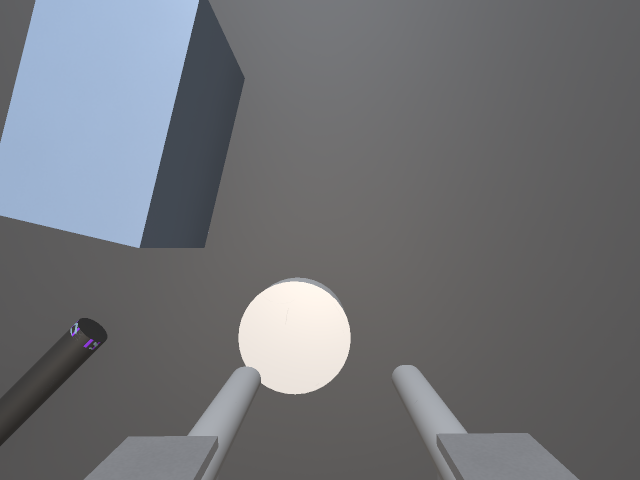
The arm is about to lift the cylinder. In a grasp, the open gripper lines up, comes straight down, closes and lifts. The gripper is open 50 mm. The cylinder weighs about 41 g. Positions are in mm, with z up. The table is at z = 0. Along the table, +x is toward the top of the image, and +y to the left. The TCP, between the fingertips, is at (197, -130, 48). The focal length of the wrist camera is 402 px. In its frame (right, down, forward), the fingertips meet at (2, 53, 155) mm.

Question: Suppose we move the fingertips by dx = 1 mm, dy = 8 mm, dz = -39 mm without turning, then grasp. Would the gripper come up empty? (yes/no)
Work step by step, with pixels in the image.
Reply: Open fingertips: (258, 350) and (361, 349)
Their height above the table: 9 mm
Way in: a finger hits the cylinder at (251, 356).
Answer: yes
